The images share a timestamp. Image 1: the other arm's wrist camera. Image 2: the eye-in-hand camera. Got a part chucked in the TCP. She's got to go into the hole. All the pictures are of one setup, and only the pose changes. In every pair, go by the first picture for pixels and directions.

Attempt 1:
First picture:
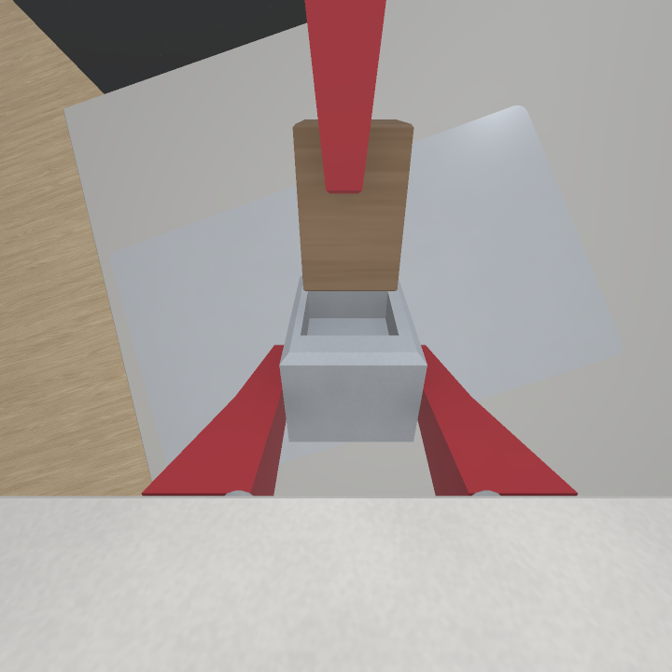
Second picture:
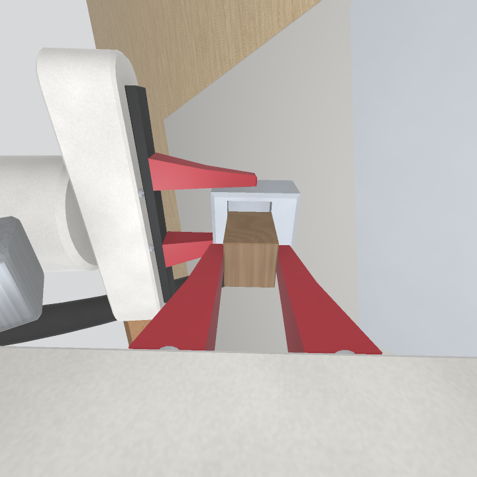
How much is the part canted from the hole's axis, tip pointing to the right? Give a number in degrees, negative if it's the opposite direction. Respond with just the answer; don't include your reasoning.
0

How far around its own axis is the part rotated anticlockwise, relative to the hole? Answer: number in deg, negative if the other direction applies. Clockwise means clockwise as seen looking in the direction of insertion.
0

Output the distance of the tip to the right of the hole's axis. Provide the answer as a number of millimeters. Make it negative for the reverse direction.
0

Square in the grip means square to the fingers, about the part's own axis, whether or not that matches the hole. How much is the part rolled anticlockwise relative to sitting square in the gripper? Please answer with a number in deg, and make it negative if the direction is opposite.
0

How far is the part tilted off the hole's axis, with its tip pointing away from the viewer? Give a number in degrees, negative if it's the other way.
0
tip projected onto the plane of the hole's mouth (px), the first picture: (348, 311)
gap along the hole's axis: 11 mm

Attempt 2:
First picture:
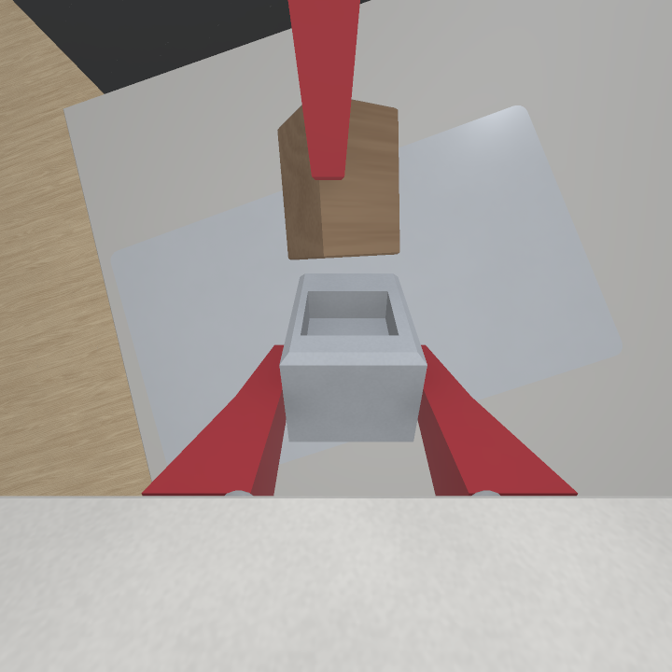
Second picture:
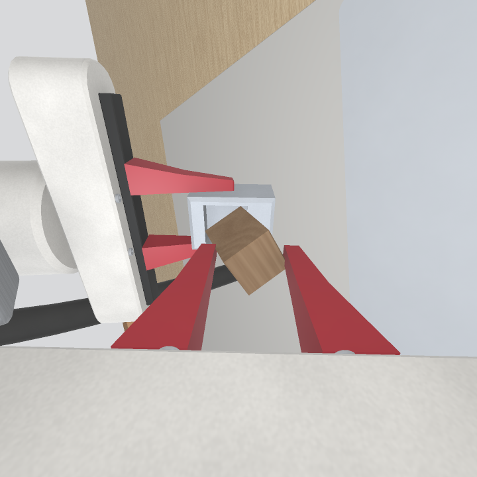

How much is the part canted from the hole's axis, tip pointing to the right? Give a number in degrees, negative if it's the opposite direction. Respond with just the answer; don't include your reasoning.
3

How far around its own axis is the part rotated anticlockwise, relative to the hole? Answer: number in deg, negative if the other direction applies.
30

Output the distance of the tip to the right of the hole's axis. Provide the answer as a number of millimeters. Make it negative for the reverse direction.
-2

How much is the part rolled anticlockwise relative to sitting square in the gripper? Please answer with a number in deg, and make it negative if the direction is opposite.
31

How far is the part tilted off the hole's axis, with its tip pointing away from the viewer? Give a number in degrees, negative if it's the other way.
-21
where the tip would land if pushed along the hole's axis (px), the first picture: (341, 302)
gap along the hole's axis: 14 mm

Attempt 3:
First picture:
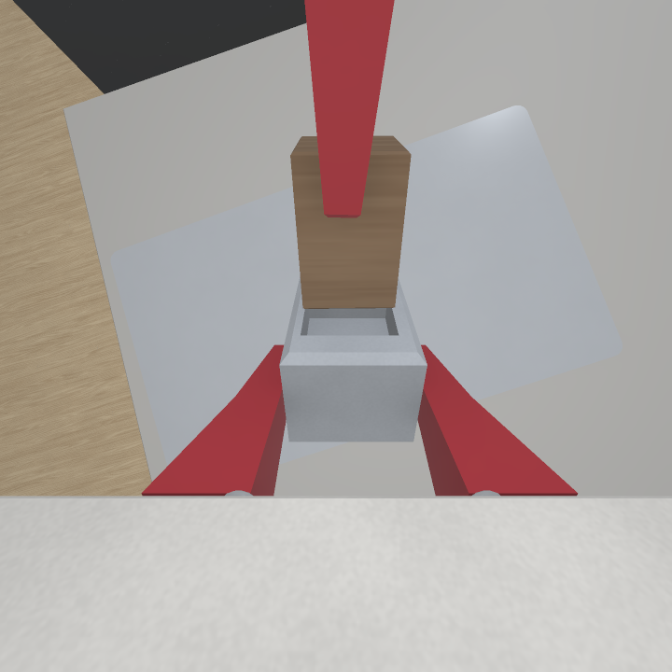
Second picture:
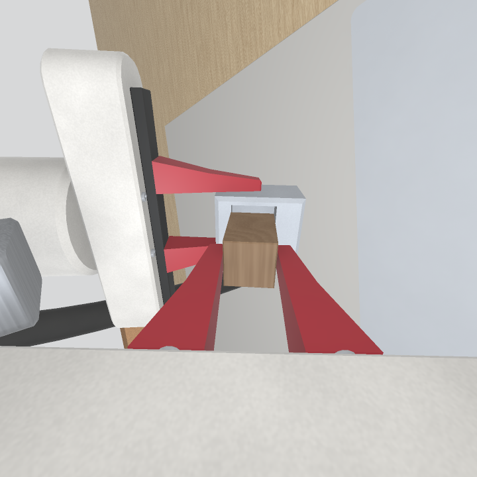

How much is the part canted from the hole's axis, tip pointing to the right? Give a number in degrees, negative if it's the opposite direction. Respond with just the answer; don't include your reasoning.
0

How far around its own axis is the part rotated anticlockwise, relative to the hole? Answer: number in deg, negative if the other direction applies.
1

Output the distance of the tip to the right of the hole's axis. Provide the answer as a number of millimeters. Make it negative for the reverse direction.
0

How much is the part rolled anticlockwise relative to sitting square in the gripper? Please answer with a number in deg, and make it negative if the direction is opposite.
0

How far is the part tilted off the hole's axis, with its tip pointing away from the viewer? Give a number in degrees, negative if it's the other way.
3
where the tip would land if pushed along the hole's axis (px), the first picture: (347, 312)
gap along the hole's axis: 8 mm

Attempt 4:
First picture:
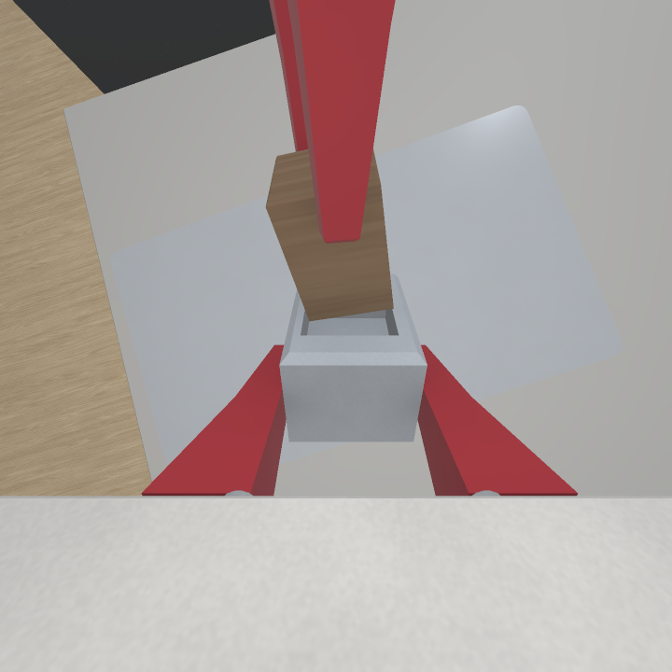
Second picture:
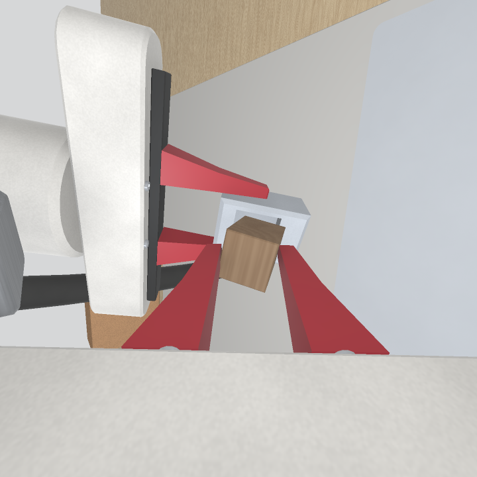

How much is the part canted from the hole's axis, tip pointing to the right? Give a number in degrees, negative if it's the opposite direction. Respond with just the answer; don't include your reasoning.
10

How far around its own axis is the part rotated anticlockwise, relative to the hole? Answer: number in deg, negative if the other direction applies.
0

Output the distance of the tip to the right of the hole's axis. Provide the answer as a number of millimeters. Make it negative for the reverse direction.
0

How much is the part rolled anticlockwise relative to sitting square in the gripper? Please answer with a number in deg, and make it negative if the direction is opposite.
-13

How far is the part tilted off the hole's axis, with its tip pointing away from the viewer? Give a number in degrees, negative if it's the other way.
16
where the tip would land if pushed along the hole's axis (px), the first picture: (349, 305)
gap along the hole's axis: 6 mm

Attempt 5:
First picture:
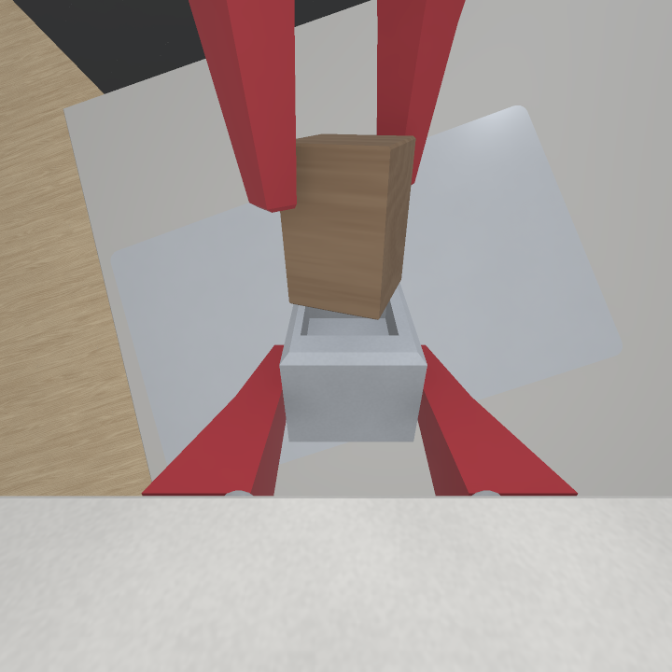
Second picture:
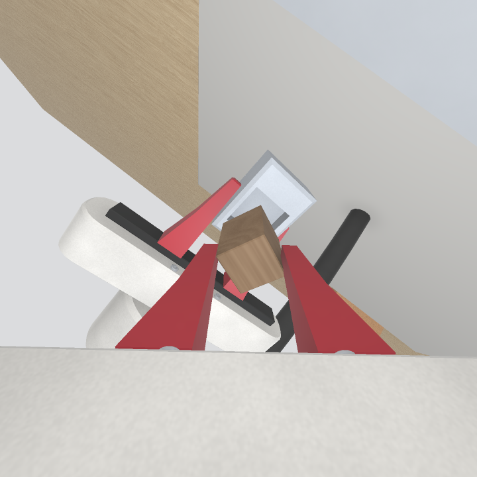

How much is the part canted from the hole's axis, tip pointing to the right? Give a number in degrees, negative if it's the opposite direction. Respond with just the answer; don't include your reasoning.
0

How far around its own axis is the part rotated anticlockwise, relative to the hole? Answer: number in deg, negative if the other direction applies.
-21

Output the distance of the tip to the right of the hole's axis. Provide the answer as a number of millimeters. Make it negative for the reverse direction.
0

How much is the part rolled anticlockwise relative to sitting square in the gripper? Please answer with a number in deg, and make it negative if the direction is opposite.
29

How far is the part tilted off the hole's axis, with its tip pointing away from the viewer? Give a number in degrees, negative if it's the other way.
0
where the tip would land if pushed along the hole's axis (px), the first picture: (348, 321)
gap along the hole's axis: 9 mm
